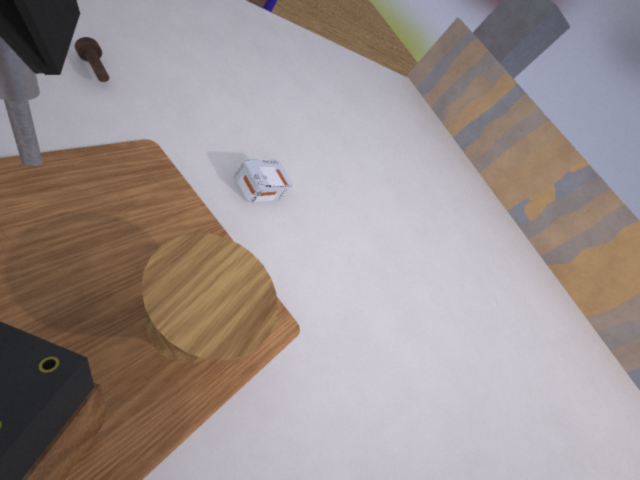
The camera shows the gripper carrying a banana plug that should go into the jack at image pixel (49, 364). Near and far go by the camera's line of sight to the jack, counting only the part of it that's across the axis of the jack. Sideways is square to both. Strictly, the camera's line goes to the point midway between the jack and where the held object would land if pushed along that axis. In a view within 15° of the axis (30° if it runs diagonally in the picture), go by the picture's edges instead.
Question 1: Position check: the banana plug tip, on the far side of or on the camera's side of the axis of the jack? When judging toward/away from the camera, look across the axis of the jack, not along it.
Far side
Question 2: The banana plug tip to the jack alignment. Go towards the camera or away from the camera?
Towards
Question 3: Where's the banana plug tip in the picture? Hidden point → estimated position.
(32, 163)
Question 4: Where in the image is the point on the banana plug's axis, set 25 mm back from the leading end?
(4, 55)
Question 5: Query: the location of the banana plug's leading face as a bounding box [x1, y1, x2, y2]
[25, 159, 39, 166]
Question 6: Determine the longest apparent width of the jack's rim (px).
15 px
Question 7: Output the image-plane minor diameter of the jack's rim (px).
10 px
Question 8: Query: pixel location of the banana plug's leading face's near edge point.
(33, 166)
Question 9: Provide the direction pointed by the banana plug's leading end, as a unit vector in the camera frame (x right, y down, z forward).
[-0.30, 0.69, 0.65]
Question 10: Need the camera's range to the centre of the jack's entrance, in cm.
17.2 cm
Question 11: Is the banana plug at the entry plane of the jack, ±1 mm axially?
No
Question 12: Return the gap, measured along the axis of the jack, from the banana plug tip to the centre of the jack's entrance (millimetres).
85 mm
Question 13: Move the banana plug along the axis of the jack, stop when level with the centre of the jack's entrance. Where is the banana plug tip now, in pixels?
(79, 342)
